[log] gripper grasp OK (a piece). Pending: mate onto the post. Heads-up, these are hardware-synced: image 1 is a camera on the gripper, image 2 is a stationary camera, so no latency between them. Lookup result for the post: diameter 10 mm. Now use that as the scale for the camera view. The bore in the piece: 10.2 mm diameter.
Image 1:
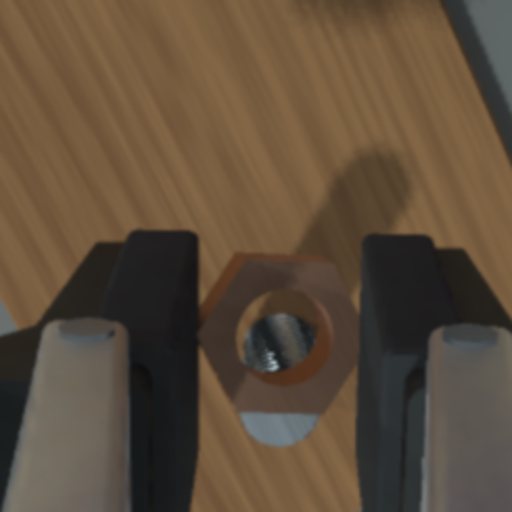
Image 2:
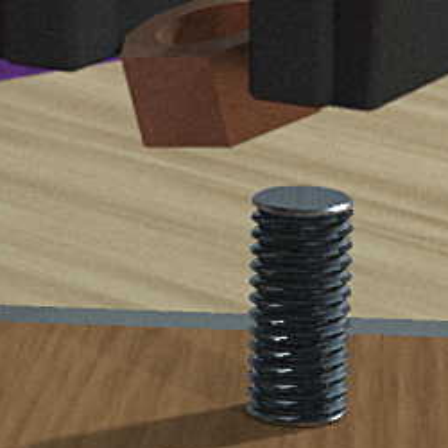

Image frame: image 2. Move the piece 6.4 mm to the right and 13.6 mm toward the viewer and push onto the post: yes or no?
No. That move goes the wrong way. Tilt the piece's tail end 14° to the right and 6° away from the viewer, pivoting on its leading end. Shift the piece 6.4 mm to the right and 13.6 mm away from the viewer. Then guide it straight on.
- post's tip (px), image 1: [279, 411]
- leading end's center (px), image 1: [272, 326]
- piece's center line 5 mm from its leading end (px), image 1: [279, 333]
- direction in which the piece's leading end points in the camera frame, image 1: [-0.19, -0.13, 0.97]
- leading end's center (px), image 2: [235, 112]
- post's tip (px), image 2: [302, 197]
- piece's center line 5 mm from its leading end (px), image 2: [222, 60]
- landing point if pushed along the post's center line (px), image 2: [233, 233]
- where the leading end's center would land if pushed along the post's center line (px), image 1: [273, 293]
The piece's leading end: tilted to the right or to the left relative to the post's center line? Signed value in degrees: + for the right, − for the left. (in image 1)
-9
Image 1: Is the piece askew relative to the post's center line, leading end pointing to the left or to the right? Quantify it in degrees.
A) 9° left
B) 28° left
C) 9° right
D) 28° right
A
